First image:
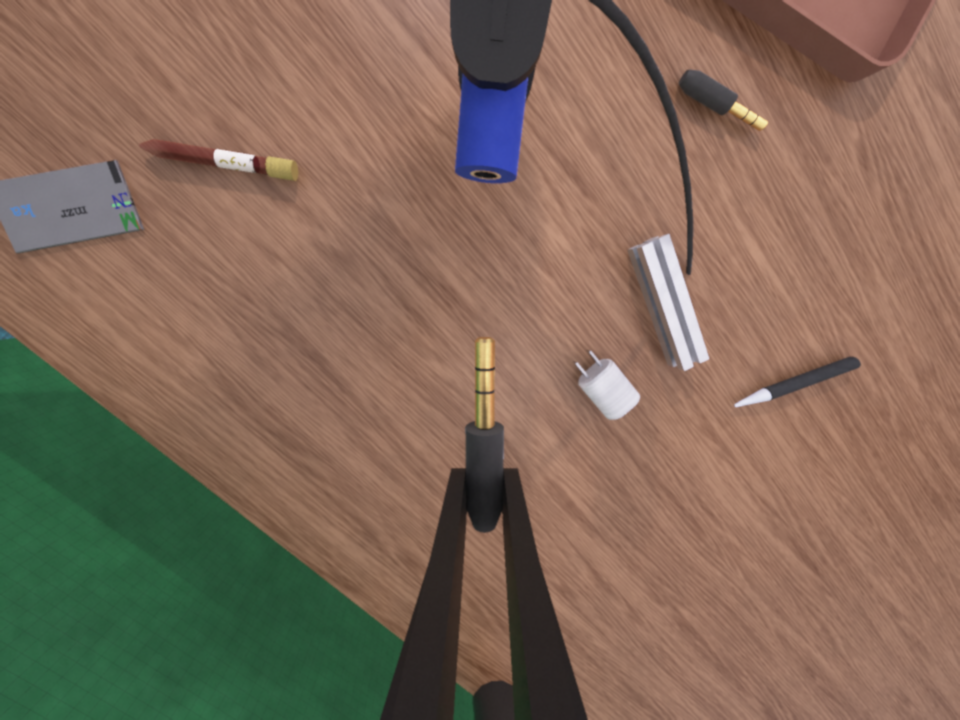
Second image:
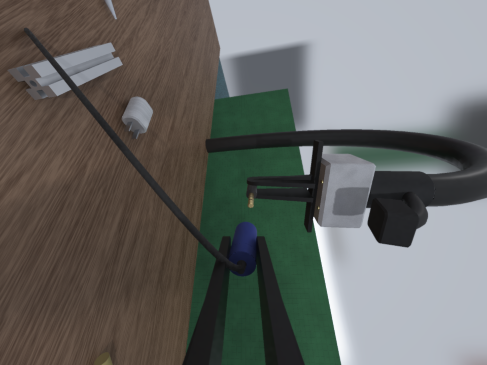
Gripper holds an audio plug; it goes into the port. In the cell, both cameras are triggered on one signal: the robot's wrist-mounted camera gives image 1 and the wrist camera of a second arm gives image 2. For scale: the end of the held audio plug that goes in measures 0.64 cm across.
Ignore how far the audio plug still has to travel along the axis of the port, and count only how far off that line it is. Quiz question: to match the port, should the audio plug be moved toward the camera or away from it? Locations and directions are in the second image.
Away from it

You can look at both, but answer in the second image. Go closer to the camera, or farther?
Farther.

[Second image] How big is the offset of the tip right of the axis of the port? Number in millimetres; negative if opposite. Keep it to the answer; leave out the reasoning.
1.1

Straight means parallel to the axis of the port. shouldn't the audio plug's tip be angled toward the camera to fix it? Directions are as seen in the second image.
yes

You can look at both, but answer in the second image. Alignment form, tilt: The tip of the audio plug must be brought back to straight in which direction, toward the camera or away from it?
The tip must be brought back 5.8° toward the camera.
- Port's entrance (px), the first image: [485, 175]
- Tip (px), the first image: [484, 338]
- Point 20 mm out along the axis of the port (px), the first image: [478, 247]
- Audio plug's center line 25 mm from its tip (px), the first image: [484, 413]
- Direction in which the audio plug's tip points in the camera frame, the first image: [0.00, -0.97, -0.23]
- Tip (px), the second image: [250, 205]
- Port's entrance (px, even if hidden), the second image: [246, 231]
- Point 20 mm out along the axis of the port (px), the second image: [247, 221]
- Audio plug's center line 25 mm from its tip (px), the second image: [251, 196]
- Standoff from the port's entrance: 46.9 mm
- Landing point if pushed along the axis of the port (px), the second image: [248, 226]
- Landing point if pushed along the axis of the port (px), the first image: [502, 175]

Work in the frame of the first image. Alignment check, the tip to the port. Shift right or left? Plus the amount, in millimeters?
4.7 mm left

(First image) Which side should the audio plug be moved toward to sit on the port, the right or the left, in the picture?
left
